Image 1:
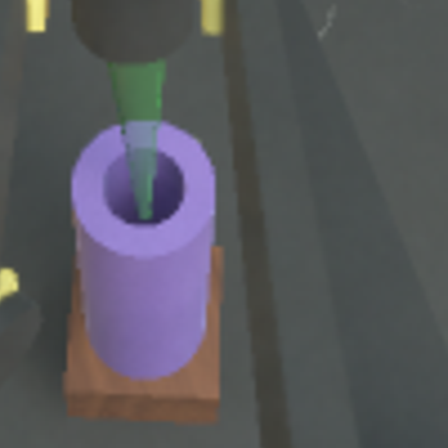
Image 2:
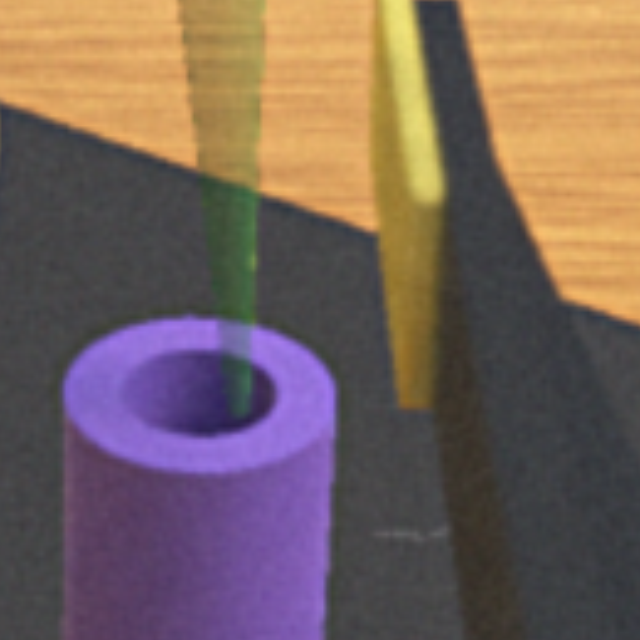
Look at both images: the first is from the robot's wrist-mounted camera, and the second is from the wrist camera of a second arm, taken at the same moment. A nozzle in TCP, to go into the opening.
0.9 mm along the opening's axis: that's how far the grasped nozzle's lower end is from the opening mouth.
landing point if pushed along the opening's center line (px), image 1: [144, 216]
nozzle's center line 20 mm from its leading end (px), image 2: [229, 189]
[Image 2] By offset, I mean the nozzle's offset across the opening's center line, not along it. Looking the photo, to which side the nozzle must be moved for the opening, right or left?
Left
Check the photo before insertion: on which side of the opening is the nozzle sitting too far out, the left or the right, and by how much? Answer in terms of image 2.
The right, 3.2 mm
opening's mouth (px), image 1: [143, 186]
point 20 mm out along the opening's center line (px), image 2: [206, 180]
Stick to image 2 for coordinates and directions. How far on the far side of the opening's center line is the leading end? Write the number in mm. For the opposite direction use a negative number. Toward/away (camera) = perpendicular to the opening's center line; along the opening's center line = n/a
-3.7
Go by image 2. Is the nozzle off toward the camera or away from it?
toward
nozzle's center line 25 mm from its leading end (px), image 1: [139, 129]
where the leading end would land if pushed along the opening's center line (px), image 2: [238, 419]
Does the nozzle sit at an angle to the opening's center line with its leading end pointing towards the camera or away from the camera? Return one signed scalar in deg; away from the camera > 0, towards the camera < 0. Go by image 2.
-3
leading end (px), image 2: [238, 409]
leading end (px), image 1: [144, 214]
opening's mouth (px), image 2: [199, 392]
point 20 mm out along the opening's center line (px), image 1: [143, 129]
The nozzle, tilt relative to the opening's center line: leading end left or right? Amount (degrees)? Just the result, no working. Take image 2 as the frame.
4° right
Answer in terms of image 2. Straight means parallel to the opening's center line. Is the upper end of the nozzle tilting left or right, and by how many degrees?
Left, 4 degrees
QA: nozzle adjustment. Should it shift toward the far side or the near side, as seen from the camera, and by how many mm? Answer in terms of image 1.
Far side, 4.9 mm
